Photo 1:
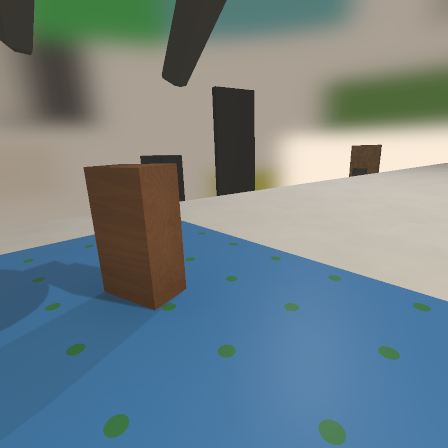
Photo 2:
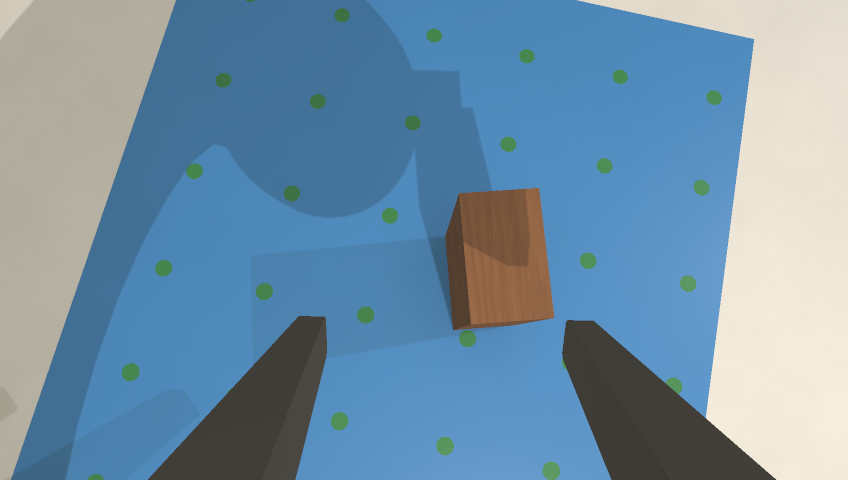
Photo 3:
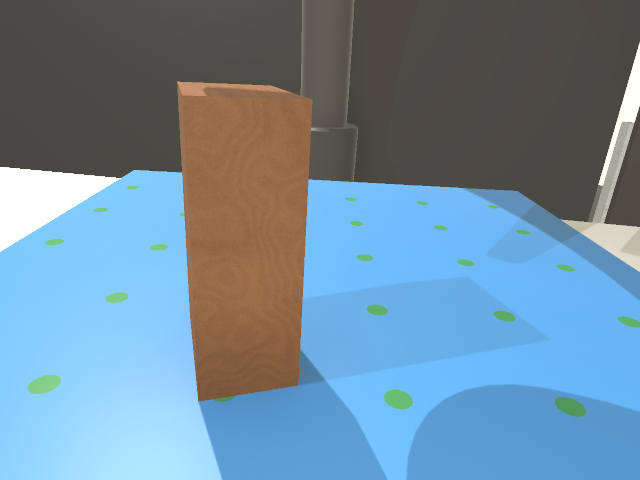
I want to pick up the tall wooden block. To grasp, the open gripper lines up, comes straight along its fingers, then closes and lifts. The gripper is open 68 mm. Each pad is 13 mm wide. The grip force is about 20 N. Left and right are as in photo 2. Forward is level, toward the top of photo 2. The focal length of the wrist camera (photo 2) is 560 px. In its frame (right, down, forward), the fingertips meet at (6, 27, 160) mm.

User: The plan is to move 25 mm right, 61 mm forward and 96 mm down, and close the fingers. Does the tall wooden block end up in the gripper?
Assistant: Yes.
